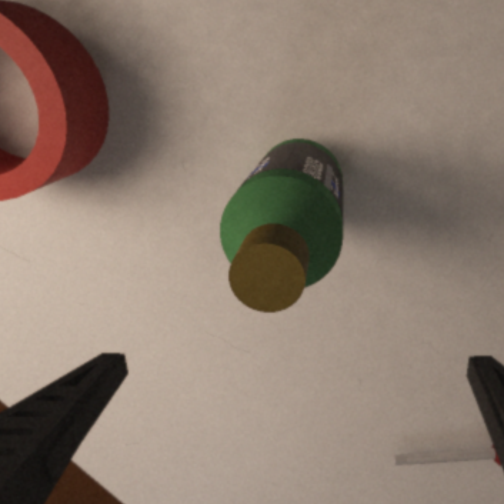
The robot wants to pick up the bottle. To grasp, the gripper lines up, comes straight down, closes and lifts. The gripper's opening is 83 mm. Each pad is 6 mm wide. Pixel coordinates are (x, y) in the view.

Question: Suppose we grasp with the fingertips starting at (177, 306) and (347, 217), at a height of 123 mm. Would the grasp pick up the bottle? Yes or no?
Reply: Yes
